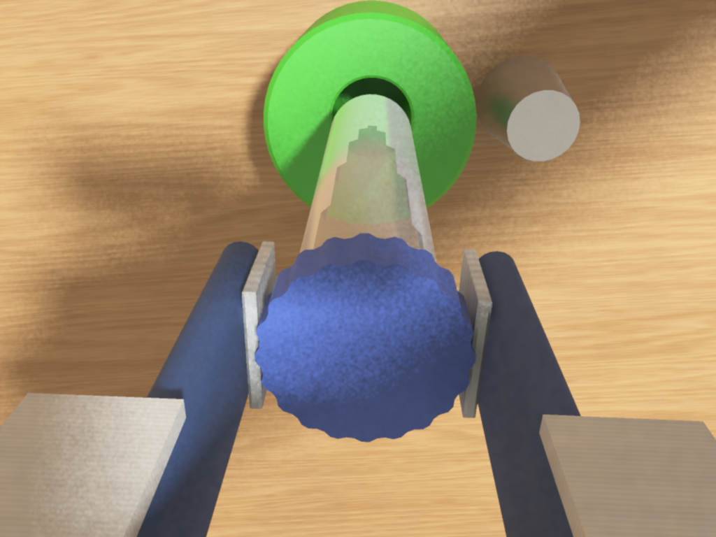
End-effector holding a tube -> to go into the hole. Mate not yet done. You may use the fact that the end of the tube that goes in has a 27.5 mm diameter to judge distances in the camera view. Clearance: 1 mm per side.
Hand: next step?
It's lined up and straight, so slide it straight in.
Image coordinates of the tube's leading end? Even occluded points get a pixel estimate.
(370, 134)
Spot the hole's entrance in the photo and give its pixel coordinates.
(371, 119)
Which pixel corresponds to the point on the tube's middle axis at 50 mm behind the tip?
(369, 184)
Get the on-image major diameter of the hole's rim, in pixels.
80 px
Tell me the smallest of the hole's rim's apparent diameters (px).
79 px
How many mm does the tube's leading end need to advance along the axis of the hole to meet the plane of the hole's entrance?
Unclear when looking along the axis: roughly 14 to 39 mm. A side view would settle it.
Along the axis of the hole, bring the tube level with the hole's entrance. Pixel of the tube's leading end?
(371, 120)
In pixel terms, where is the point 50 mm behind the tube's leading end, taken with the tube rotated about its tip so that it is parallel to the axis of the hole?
(368, 184)
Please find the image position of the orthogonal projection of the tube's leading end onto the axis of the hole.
(370, 133)
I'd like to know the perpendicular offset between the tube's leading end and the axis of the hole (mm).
1 mm
